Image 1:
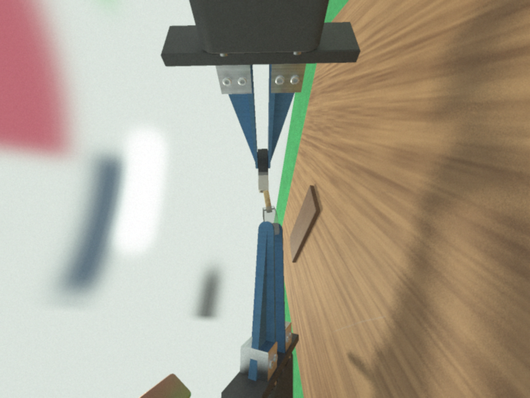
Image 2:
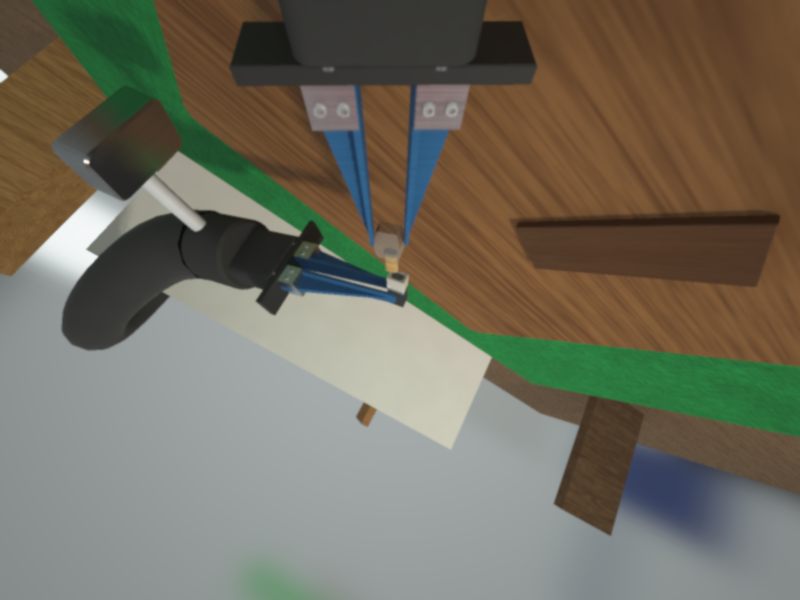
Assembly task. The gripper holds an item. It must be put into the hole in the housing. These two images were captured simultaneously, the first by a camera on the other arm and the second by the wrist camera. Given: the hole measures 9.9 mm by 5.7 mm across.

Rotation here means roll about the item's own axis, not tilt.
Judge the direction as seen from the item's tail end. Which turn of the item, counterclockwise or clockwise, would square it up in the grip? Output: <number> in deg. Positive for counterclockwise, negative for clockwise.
20
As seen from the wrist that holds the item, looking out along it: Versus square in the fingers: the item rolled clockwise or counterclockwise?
Clockwise
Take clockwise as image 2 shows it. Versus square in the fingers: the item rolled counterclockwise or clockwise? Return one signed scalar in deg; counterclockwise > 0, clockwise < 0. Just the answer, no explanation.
-20
